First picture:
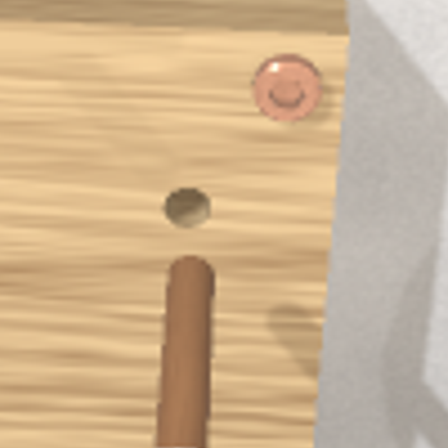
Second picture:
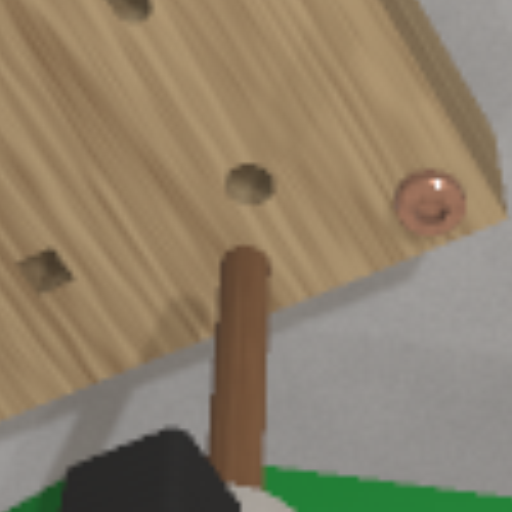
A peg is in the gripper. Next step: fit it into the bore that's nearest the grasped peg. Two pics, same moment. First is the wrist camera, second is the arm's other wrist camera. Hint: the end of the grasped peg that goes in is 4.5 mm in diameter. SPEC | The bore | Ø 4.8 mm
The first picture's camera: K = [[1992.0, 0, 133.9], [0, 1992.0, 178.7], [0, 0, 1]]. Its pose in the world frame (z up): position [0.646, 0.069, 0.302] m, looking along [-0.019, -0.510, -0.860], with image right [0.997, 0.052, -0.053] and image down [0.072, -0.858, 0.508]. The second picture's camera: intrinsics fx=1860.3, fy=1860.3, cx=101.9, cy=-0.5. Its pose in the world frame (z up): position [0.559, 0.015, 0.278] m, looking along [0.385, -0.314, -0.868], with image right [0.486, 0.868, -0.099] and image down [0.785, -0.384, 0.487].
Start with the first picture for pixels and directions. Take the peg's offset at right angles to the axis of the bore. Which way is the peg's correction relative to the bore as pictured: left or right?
Left

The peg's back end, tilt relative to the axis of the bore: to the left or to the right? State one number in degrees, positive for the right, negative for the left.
0

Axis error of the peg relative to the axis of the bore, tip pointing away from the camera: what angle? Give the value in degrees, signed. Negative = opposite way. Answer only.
0

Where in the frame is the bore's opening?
(187, 208)

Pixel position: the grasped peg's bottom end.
(191, 275)

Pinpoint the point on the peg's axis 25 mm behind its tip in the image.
(182, 438)

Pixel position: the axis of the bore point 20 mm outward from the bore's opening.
(181, 322)

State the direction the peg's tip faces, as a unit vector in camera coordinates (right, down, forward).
[0.05, -0.51, 0.86]

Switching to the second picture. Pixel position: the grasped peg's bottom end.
(245, 265)

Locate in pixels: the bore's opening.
(249, 185)

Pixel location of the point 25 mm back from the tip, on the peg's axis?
(235, 460)

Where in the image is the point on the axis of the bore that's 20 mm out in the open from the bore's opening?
(242, 318)

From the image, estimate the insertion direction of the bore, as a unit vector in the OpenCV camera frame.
[0.10, -0.49, 0.87]

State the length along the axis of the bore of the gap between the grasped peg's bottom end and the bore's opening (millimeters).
11.6 mm

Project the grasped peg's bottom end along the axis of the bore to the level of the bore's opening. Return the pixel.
(249, 191)

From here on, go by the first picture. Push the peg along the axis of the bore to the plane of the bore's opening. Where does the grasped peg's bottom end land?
(194, 211)
